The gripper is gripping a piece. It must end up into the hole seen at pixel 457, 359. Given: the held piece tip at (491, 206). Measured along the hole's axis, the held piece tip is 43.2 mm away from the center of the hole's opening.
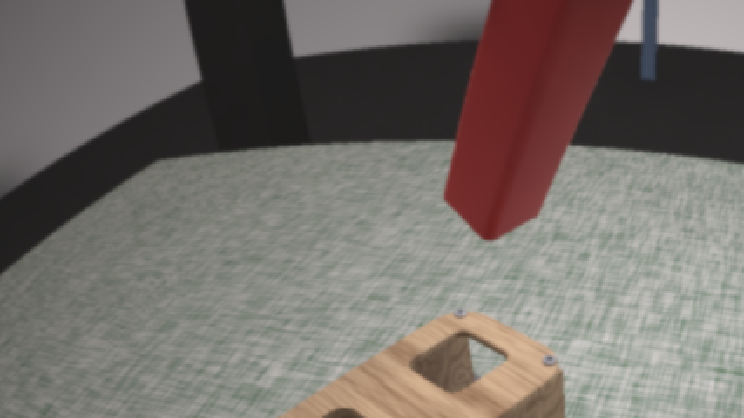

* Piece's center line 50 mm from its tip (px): (535, 72)
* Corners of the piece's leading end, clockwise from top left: (444, 198), (494, 173), (537, 214), (486, 242)
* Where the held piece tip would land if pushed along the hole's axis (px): (503, 328)
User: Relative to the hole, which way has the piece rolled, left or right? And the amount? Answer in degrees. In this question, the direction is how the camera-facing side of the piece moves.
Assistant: Left, 1°
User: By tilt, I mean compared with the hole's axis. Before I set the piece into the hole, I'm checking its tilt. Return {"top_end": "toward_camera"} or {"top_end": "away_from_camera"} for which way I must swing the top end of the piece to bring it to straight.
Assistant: {"top_end": "away_from_camera"}
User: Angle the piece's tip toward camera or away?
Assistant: toward
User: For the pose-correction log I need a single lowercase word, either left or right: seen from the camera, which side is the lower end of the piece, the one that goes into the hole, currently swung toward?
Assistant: left
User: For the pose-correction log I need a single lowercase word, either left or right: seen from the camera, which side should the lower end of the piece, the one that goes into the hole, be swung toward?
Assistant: right
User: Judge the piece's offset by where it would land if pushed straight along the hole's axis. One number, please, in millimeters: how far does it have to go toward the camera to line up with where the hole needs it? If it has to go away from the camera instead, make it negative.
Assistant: +13 mm
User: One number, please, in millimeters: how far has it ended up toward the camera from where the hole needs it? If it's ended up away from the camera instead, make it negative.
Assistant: -13 mm
